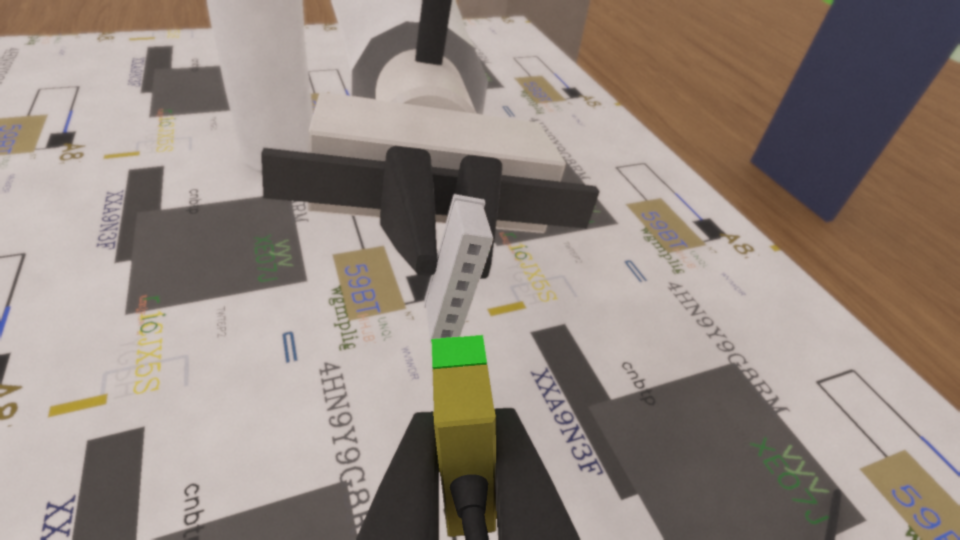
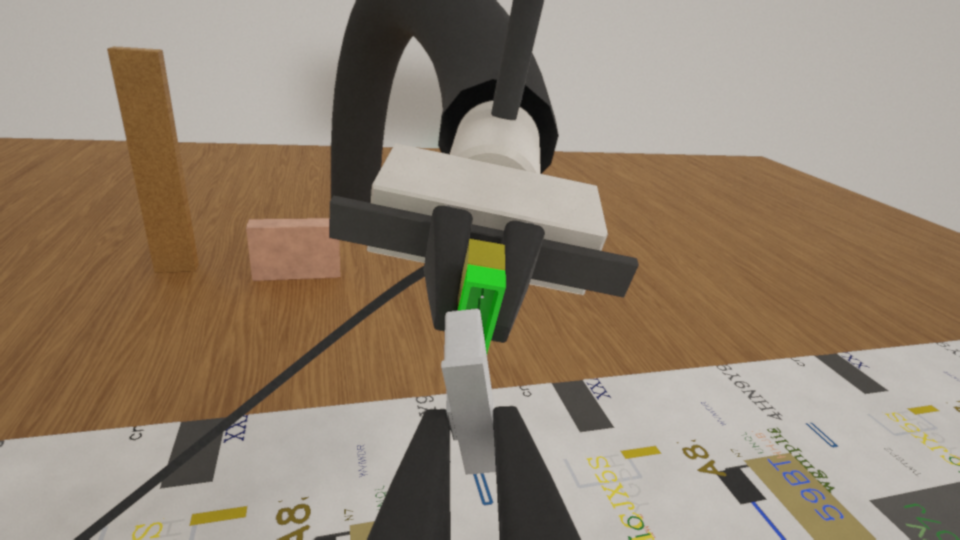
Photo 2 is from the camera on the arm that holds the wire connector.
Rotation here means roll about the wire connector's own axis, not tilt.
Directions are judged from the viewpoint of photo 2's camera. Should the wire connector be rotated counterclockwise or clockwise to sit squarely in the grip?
clockwise
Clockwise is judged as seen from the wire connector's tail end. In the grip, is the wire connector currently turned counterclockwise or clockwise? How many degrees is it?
5° counterclockwise
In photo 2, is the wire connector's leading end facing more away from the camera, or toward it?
away
